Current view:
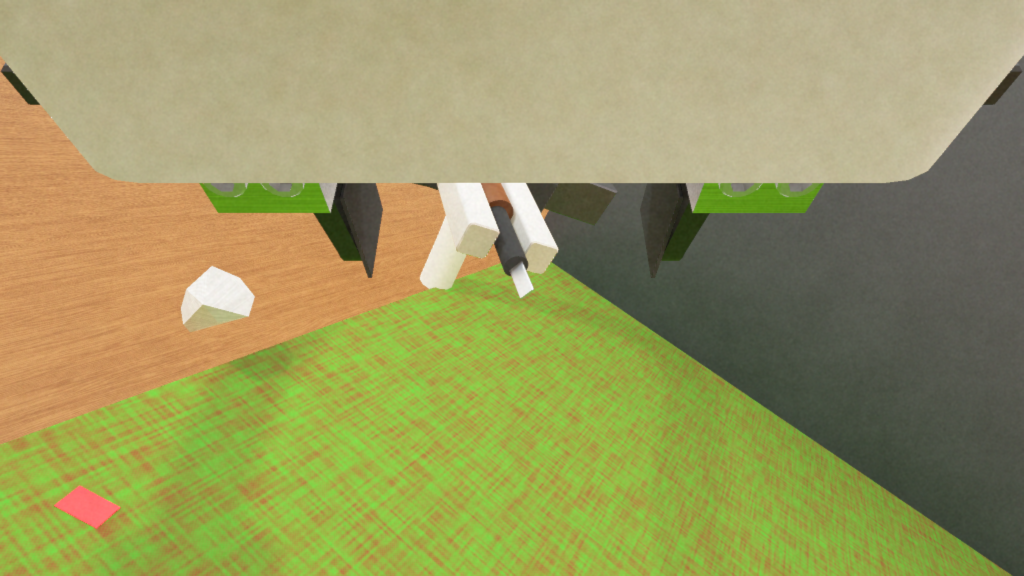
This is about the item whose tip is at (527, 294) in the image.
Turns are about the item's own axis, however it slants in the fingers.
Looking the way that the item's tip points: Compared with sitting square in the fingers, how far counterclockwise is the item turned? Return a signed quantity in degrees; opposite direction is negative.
24
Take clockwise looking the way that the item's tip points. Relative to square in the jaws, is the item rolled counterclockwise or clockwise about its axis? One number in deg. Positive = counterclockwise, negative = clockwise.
24
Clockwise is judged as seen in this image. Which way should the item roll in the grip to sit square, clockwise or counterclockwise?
Counterclockwise
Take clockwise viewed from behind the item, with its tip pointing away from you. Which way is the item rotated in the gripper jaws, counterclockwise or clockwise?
Counterclockwise
